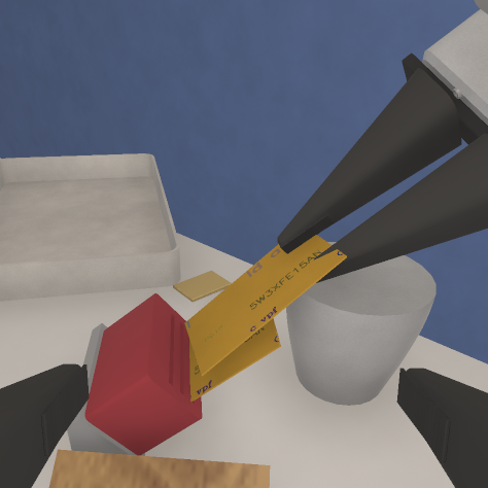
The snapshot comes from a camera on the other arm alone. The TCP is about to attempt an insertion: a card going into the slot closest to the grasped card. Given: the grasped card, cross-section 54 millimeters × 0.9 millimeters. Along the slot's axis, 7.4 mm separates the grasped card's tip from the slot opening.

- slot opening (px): (181, 355)
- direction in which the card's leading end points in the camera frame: [-0.76, 0.64, 0.10]

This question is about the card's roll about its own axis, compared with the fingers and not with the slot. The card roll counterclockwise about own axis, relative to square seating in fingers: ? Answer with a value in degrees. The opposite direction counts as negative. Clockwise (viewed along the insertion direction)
-32.3

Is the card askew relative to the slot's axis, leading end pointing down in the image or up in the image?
down
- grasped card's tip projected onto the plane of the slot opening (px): (181, 354)
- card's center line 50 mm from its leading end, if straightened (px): (271, 294)
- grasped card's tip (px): (192, 347)
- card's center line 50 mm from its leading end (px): (267, 285)
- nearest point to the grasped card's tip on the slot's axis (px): (192, 347)

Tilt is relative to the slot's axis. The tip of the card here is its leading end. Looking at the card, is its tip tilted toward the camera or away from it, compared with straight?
toward

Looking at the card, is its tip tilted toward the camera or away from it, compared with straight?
toward
